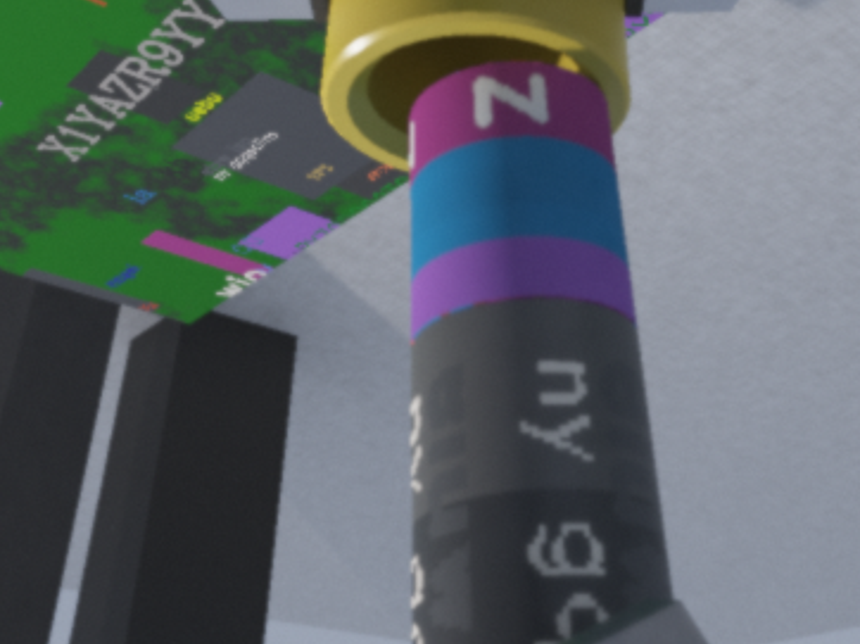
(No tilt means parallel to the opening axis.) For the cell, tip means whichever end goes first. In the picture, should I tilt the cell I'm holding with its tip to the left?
No

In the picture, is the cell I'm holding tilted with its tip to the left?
Yes

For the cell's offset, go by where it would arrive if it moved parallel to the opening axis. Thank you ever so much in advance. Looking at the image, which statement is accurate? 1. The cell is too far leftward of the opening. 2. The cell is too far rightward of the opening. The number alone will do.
2

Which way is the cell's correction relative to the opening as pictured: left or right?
Left

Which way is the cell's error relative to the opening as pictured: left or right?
Right
